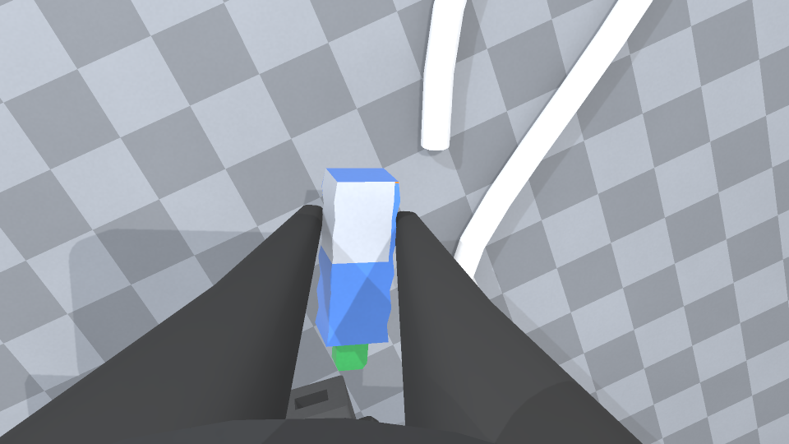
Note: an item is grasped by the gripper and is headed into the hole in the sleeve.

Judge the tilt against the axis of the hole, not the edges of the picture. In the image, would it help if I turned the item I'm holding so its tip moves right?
Yes

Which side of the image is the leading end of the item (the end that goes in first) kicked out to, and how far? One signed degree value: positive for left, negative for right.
18.1°

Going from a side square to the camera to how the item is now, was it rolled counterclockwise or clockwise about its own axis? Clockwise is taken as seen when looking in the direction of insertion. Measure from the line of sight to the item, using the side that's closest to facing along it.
Counterclockwise

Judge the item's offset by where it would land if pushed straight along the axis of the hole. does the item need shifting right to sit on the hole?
no

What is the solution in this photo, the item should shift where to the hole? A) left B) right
A

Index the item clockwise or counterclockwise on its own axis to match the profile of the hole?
Clockwise

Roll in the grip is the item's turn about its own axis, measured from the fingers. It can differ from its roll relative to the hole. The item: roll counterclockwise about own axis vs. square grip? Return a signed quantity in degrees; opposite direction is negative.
15.9

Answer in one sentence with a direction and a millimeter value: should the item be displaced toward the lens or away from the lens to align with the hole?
It should be displaced 2.5 mm toward the lens.

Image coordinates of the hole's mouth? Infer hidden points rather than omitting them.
(311, 399)

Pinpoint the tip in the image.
(348, 366)

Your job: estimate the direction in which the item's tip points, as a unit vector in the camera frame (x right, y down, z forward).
[-0.08, 0.94, 0.32]

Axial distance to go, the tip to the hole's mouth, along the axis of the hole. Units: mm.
3.1 mm

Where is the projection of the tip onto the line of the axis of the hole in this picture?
(307, 387)

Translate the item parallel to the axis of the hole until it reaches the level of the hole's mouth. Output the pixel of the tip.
(352, 378)
